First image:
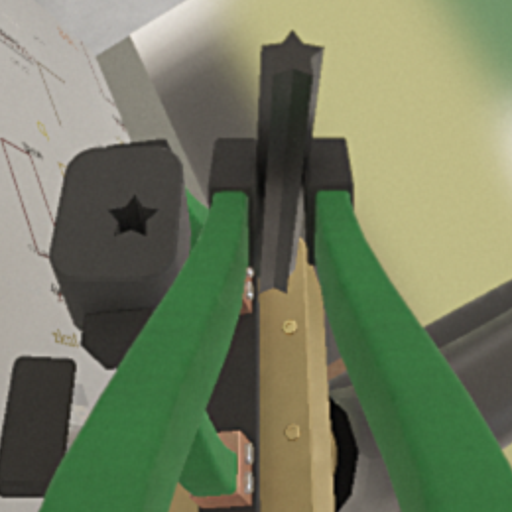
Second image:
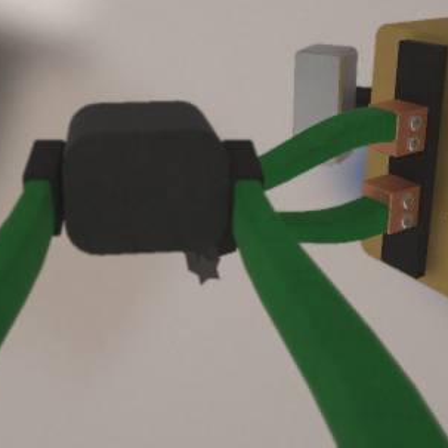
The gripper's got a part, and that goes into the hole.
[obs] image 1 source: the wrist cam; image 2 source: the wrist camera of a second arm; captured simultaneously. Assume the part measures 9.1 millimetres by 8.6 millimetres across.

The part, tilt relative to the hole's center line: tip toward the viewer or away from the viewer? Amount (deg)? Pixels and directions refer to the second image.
2° toward

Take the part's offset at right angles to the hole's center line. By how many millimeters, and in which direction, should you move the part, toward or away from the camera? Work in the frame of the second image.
33.6 mm toward the camera

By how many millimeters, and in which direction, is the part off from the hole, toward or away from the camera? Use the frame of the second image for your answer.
33.6 mm away from the camera

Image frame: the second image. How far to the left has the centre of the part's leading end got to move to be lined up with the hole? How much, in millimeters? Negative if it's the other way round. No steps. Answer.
+6.7

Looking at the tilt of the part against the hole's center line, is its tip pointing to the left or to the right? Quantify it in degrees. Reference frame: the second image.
2° left
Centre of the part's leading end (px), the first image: [273, 276]
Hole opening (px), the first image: [132, 217]
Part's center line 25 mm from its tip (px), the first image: [278, 215]
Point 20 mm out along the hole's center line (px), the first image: [121, 164]
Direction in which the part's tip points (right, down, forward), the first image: [-0.06, 0.63, 0.77]
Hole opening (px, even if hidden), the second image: [147, 165]
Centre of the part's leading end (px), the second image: [206, 270]
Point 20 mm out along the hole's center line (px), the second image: [142, 142]
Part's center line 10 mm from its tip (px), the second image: [201, 253]
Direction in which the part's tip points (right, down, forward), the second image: [0.03, 0.19, -0.98]
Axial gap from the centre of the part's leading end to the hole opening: 2.3 mm
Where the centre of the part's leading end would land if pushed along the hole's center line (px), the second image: [207, 274]
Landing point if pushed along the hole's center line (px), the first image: [273, 281]
